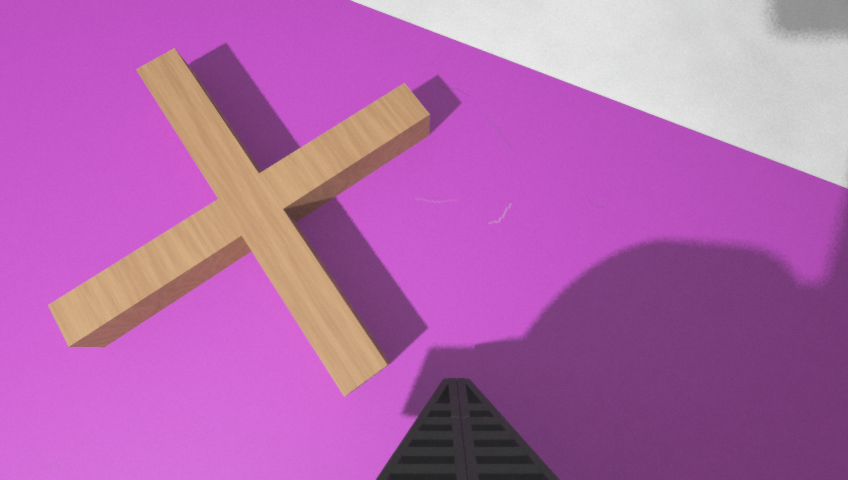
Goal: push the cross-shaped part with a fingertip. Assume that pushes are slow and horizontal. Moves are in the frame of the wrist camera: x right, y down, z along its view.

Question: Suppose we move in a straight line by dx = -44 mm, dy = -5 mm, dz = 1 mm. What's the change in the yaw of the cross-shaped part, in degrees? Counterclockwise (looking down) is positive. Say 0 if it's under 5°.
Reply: -15

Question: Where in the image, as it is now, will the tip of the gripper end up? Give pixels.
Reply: [305, 370]

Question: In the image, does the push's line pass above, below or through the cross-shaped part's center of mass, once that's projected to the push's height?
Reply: Below it

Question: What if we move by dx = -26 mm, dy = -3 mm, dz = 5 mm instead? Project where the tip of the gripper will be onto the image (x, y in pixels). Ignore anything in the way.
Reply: [369, 370]
